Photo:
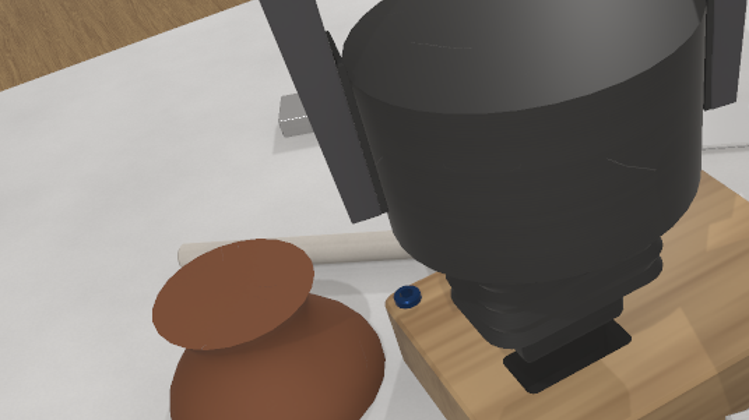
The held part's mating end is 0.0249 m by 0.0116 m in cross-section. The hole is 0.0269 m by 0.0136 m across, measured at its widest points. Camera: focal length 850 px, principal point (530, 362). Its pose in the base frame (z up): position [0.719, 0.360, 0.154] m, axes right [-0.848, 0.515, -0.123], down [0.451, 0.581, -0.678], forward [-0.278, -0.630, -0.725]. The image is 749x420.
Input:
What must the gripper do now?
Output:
It's lined up and straight, so slide it straight in.
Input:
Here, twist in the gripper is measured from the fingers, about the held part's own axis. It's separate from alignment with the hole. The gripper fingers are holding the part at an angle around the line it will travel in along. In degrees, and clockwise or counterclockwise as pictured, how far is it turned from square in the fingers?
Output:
11 degrees, counterclockwise
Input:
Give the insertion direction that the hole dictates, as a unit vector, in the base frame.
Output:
[0.00, 0.00, -1.00]
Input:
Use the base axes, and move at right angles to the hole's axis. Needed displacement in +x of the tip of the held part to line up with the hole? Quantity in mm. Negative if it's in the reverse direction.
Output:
0.0
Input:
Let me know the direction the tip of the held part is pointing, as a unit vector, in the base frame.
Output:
[0.00, 0.00, -1.00]
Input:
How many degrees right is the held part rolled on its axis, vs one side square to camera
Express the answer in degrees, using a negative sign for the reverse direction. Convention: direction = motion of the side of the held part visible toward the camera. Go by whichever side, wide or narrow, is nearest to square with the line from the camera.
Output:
28
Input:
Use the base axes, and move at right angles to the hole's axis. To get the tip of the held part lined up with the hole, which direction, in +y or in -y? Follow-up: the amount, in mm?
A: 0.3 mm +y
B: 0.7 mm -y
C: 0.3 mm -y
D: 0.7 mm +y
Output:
D
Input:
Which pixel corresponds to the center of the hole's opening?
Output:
(567, 349)
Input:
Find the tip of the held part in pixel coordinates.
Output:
(562, 324)
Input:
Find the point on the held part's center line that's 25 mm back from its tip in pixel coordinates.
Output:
(550, 231)
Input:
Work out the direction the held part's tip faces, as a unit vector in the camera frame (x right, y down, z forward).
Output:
[0.12, 0.68, 0.73]
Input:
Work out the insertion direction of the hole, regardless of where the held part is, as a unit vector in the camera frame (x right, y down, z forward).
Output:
[0.12, 0.68, 0.73]
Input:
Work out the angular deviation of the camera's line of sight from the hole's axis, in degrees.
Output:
44
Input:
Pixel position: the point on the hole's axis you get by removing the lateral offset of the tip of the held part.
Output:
(564, 325)
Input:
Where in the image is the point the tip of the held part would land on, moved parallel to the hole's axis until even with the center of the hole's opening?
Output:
(565, 348)
